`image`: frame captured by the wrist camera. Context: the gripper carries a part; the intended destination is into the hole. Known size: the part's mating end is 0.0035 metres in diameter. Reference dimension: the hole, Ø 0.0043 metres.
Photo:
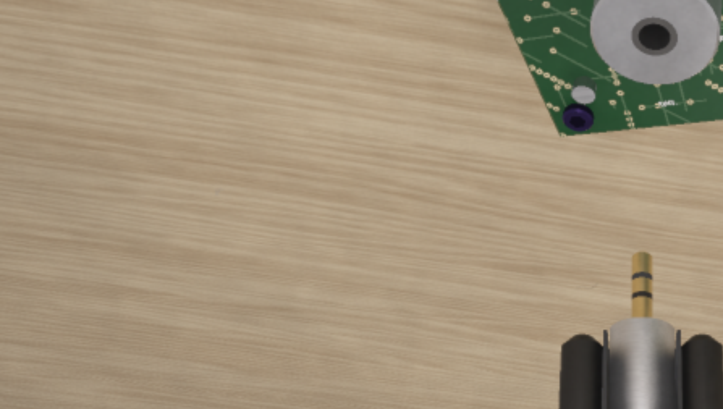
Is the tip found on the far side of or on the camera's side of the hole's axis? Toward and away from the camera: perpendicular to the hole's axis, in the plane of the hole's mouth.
far side
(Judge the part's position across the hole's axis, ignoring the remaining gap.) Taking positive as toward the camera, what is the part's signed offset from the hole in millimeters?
-37 mm
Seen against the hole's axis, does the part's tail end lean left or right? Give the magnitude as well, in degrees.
6° right
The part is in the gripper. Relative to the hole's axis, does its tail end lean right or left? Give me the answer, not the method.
right
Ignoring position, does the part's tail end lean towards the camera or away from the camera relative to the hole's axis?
away
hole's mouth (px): (654, 36)
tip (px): (642, 254)
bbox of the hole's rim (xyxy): [638, 23, 670, 50]
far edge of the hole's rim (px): (653, 49)
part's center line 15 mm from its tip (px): (642, 336)
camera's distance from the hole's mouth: 11.2 cm
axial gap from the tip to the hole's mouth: 9 mm
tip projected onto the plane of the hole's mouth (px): (647, 209)
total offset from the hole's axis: 37 mm
